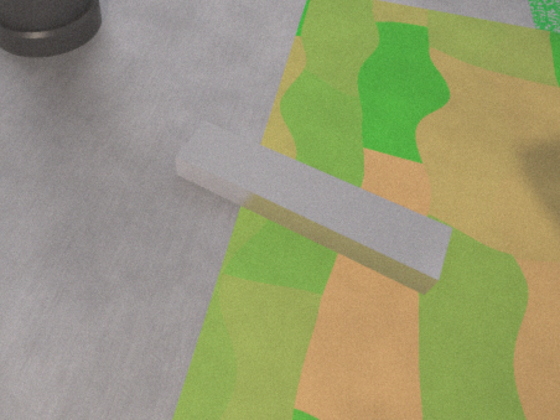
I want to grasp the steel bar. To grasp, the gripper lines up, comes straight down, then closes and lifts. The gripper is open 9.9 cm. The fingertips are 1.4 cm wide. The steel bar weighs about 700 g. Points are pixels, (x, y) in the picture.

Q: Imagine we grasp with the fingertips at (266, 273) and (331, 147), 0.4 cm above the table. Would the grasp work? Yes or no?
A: Yes
